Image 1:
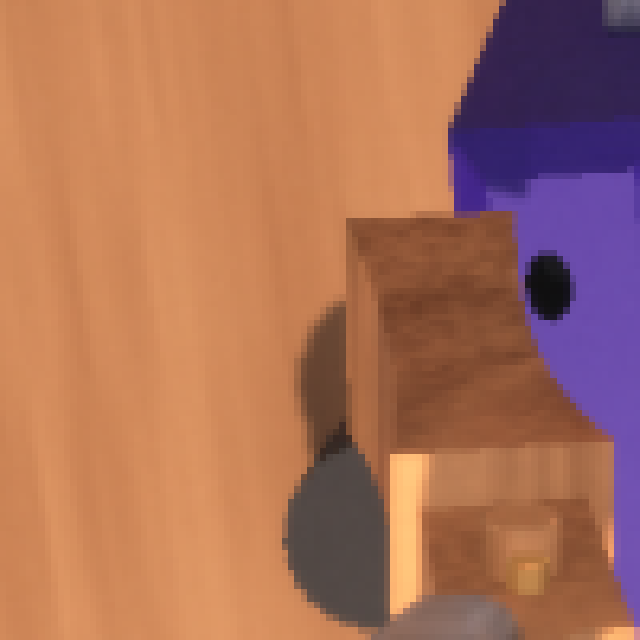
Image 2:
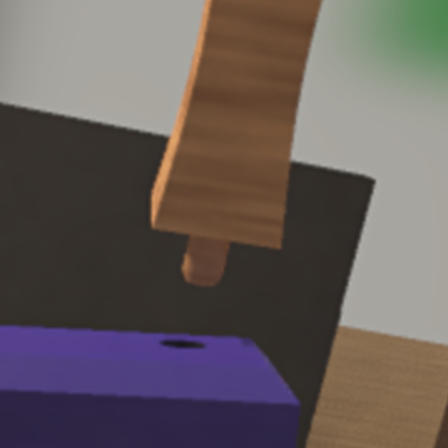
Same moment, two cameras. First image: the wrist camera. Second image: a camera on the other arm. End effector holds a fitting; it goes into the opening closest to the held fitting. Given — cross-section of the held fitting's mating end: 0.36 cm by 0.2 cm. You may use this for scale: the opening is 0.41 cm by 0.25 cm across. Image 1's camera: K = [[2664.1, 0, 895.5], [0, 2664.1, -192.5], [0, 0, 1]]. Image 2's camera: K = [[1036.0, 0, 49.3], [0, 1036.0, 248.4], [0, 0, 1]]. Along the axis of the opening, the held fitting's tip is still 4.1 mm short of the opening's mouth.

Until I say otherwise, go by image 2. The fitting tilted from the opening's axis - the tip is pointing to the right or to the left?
Left

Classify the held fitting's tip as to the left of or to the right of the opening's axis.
Right

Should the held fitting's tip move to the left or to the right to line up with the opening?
Left

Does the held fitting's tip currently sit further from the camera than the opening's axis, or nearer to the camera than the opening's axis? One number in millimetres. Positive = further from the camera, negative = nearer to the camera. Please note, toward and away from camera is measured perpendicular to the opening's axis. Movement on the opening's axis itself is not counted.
6.4

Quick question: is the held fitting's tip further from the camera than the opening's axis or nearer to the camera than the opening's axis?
Further

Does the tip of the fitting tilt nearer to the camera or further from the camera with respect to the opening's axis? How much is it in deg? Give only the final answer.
12 degrees further
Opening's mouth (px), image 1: [548, 286]
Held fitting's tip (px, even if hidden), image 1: [422, 286]
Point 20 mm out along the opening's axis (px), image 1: [507, 446]
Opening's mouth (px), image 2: [182, 344]
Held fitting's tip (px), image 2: [200, 282]
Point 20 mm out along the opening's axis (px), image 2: [203, 108]
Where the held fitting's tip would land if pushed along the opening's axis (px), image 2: [196, 325]
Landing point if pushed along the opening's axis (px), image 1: [433, 258]
